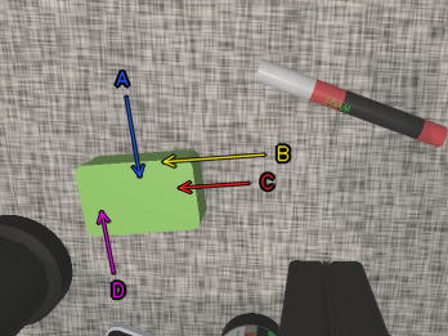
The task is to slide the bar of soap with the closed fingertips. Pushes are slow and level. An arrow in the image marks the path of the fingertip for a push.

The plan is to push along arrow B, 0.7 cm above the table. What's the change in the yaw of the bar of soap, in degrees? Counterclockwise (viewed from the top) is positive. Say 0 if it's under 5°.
13

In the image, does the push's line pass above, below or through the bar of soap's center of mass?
Above it

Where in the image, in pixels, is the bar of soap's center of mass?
[144, 192]

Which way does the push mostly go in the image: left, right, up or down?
left

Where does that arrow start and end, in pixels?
From [264, 154] to [163, 161]
